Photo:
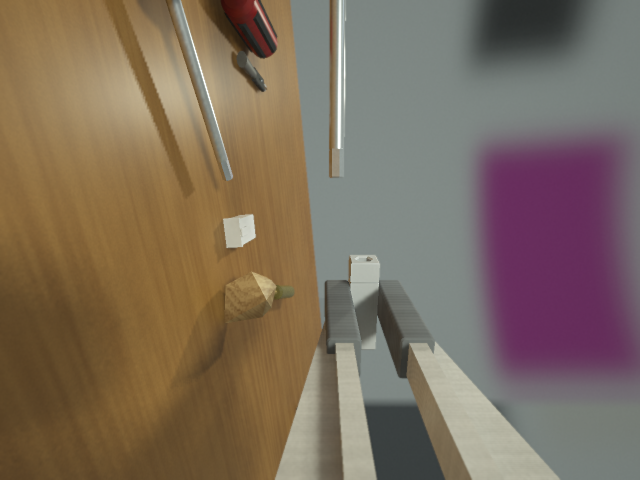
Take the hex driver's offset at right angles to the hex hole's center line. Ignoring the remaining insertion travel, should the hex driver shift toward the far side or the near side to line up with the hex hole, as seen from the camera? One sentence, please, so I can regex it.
It should shift toward the near side.
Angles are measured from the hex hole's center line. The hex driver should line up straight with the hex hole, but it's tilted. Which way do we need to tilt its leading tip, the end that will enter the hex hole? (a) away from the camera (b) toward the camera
a
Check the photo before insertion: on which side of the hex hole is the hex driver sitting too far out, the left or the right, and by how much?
The left, 10.8 mm
